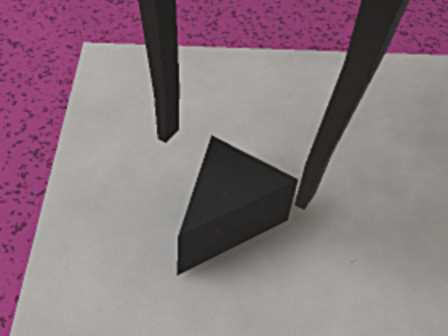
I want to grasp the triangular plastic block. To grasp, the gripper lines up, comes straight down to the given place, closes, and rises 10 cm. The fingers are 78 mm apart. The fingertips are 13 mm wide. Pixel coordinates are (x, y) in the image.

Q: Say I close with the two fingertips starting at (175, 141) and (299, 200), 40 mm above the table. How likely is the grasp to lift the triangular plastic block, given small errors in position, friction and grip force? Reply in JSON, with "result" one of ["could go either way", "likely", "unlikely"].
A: {"result": "unlikely"}
